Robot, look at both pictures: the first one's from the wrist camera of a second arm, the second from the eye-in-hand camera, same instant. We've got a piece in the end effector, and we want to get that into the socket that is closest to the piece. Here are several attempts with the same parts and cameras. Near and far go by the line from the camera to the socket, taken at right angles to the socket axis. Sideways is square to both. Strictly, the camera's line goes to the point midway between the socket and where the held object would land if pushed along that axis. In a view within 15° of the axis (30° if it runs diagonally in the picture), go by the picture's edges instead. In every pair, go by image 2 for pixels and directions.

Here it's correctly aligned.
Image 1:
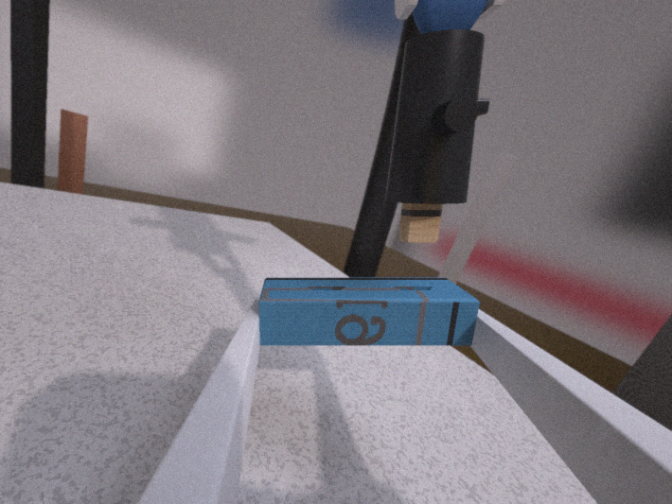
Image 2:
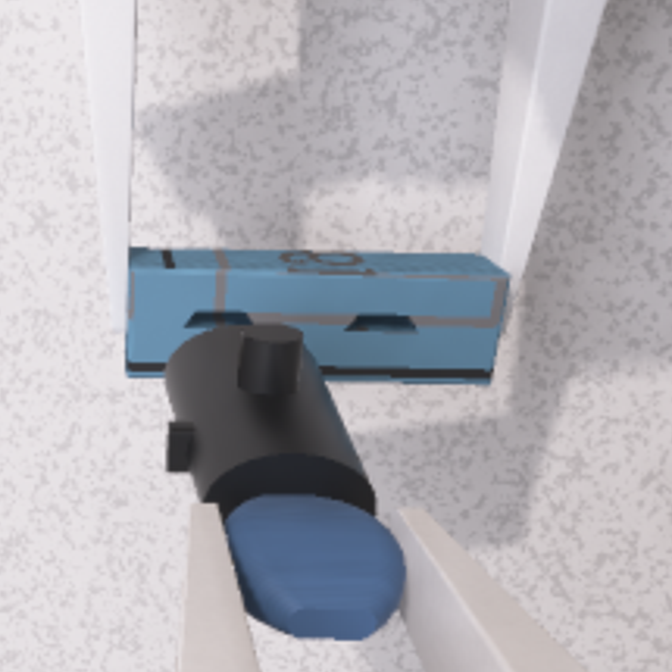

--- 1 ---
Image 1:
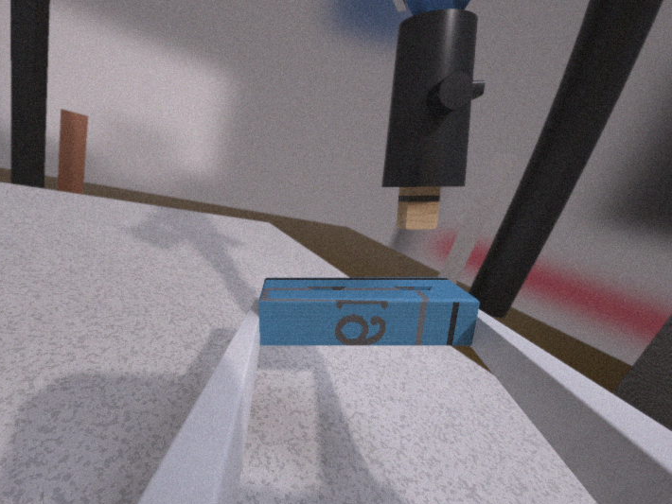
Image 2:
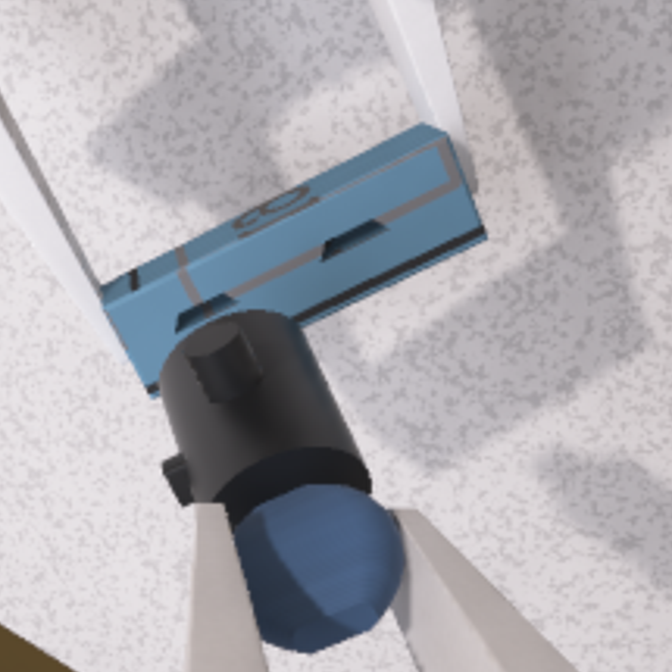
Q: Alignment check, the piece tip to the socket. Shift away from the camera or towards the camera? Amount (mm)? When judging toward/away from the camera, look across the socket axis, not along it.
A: away, 1.4 mm
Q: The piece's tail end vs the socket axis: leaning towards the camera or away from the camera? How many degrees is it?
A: away, 2°
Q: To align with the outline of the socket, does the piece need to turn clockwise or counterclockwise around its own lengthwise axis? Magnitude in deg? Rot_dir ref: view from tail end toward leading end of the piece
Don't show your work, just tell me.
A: 0°
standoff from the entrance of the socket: 20.5 mm
